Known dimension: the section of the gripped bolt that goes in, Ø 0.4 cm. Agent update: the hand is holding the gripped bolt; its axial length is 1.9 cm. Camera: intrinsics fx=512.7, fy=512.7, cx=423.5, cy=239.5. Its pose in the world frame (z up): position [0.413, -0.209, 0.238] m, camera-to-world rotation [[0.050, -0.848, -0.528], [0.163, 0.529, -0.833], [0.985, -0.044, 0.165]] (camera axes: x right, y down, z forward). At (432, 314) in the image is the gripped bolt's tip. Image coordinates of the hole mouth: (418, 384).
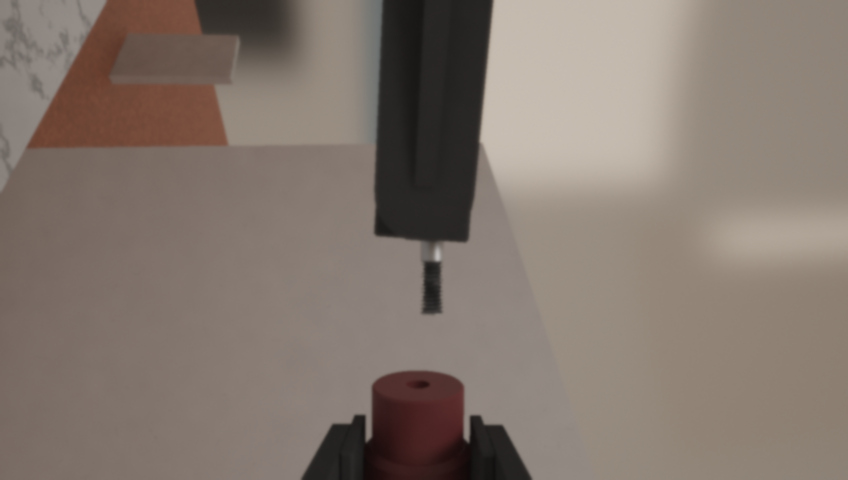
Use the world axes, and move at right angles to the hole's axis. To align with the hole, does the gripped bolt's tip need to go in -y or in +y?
-y
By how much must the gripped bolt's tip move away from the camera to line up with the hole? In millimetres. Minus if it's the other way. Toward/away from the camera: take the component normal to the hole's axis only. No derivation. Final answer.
13.8
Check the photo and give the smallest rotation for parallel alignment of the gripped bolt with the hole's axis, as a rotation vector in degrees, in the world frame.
[0, 1, 7]
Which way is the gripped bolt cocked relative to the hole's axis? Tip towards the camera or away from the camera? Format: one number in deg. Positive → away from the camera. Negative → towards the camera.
-7
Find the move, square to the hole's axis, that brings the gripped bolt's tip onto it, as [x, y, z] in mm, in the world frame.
[-6.7, -12.4, 0.1]
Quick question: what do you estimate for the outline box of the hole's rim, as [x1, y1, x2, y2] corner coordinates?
[406, 380, 430, 388]
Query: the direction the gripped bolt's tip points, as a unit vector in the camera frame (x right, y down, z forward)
[-0.01, 1.00, -0.07]
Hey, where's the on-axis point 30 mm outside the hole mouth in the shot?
(419, 228)
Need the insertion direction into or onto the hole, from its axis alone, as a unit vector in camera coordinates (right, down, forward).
[-0.01, 1.00, 0.06]
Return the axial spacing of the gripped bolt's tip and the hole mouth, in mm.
16.5
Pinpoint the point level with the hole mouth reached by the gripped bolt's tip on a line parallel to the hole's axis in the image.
(430, 413)
